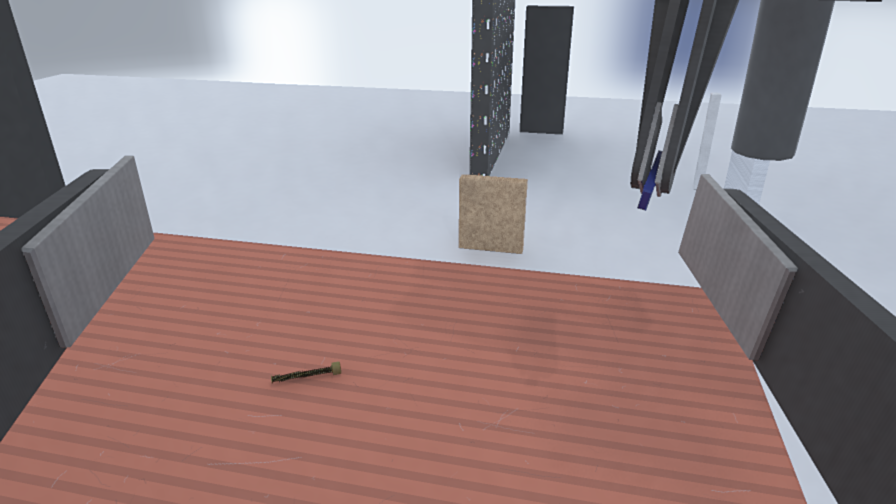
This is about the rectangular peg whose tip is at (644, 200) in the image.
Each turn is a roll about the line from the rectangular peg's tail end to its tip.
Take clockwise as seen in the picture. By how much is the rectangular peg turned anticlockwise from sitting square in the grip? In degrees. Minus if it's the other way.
-9
